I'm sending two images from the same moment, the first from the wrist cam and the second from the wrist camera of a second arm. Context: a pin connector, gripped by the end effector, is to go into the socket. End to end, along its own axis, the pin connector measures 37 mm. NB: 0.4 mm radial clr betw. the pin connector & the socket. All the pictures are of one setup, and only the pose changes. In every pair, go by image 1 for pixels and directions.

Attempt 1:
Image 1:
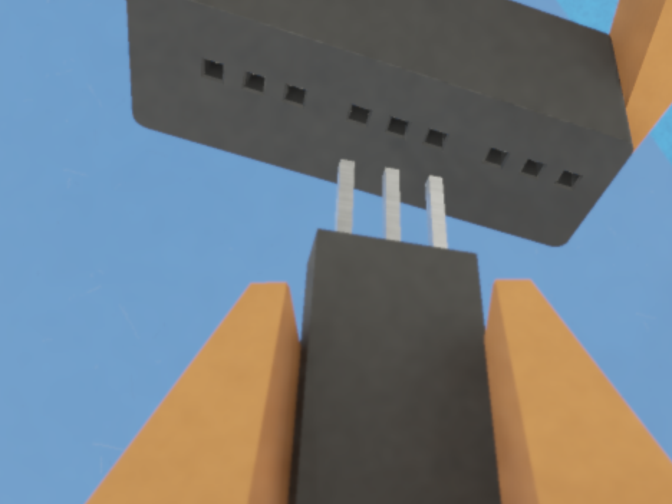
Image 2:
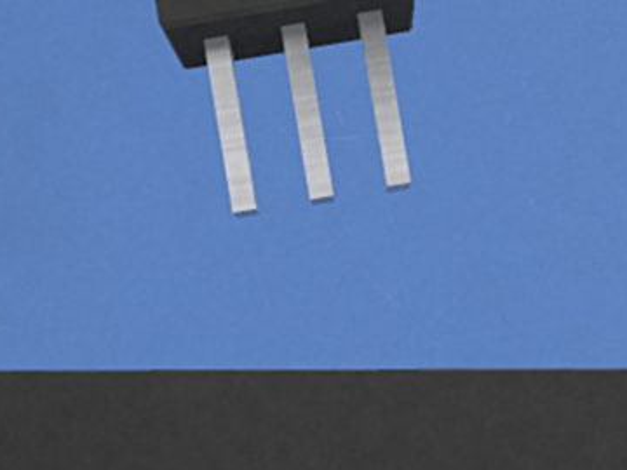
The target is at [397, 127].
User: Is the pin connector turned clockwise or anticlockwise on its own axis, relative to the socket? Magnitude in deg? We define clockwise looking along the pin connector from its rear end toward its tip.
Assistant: 0 deg
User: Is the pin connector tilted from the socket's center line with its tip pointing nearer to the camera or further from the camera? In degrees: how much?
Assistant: nearer, 5 deg
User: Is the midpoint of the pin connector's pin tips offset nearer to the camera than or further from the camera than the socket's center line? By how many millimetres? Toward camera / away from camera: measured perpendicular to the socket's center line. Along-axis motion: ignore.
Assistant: nearer, 2.1 mm
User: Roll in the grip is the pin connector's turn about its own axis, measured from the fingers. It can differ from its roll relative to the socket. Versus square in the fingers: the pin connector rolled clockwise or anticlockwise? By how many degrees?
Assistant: clockwise, 16 deg
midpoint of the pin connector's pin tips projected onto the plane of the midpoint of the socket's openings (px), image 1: [402, 114]

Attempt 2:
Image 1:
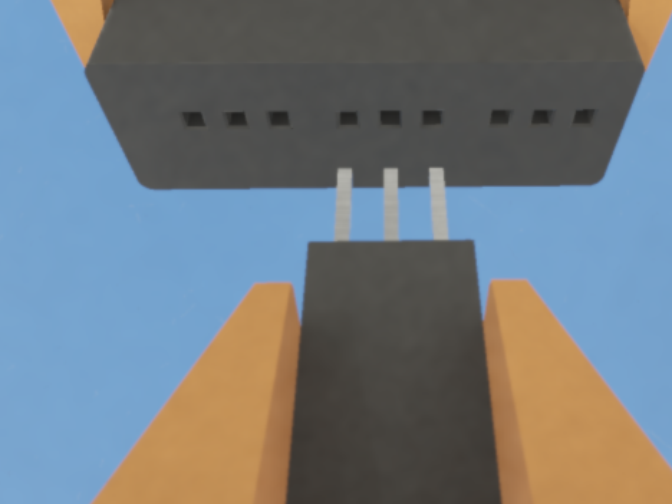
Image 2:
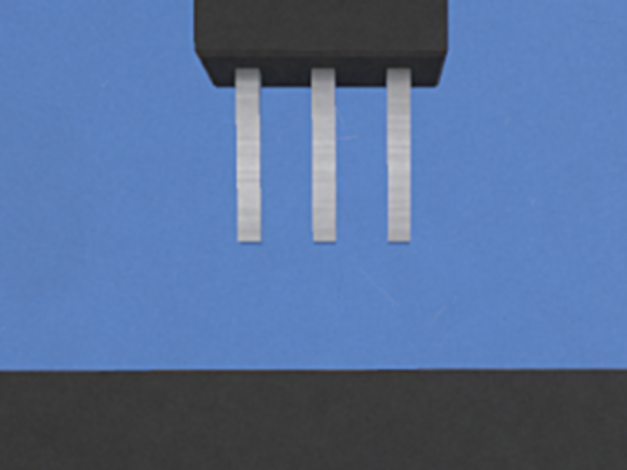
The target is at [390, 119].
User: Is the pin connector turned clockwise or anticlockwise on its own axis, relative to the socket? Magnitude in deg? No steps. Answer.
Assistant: 0 deg
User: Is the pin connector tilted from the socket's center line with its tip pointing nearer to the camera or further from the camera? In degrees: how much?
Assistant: 0 deg
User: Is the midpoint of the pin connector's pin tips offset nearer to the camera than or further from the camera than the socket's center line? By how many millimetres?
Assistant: 0.0 mm
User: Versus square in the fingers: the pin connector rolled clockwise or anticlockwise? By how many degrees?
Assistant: 0 deg
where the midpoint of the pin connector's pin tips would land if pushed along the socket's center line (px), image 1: [390, 119]

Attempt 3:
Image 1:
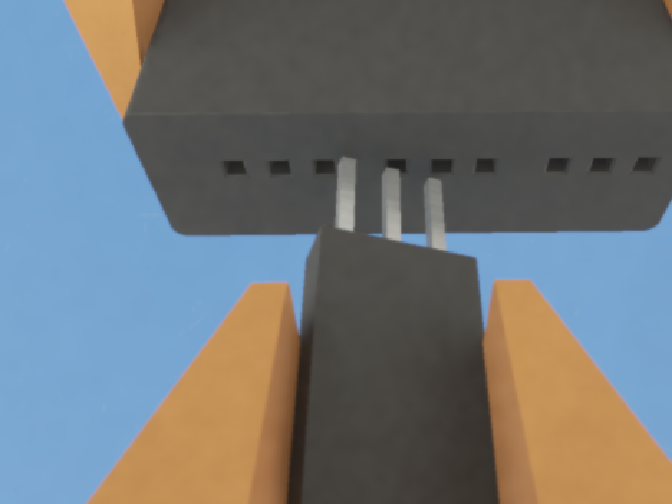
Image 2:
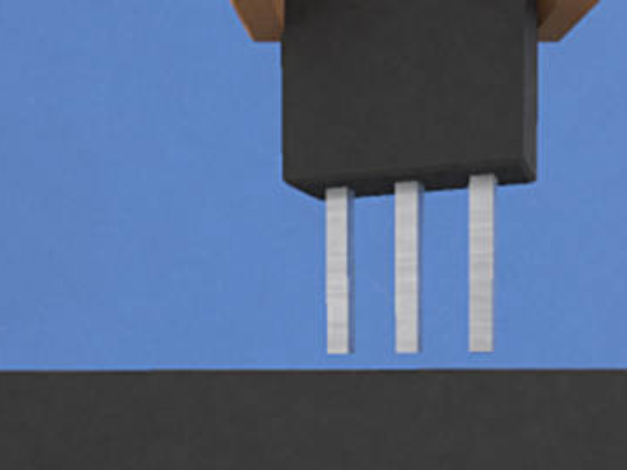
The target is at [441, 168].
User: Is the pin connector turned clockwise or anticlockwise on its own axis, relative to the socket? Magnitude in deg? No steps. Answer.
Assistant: clockwise, 21 deg
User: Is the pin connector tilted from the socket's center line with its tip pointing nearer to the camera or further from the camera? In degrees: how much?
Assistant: 0 deg
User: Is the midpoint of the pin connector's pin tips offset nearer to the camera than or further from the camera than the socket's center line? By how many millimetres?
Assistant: nearer, 0.8 mm
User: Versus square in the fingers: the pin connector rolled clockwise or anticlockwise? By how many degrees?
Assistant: clockwise, 21 deg
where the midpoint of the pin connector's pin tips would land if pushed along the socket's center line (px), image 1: [390, 165]

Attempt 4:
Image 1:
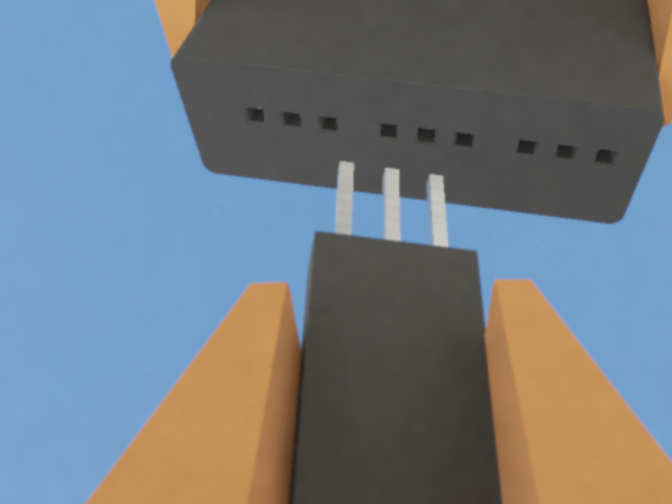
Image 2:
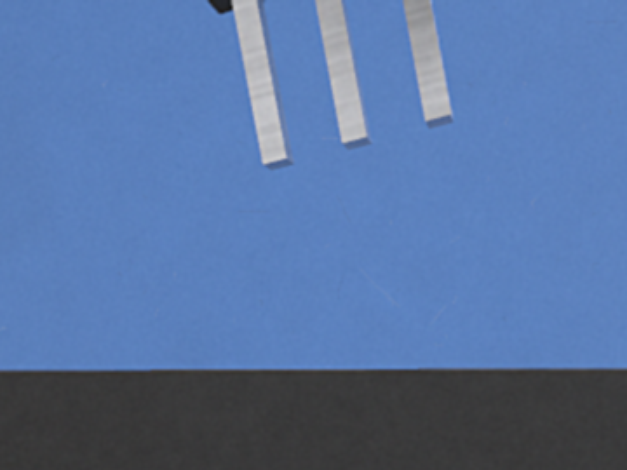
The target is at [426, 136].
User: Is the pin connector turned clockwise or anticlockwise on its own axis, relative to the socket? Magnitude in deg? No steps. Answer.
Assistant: clockwise, 13 deg
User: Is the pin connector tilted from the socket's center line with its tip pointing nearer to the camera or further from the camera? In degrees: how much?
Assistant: nearer, 1 deg
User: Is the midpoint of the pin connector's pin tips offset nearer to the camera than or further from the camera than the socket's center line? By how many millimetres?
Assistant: nearer, 5.7 mm
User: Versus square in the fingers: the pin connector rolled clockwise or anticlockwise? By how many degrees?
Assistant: clockwise, 13 deg
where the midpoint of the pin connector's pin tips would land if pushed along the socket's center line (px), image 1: [409, 97]
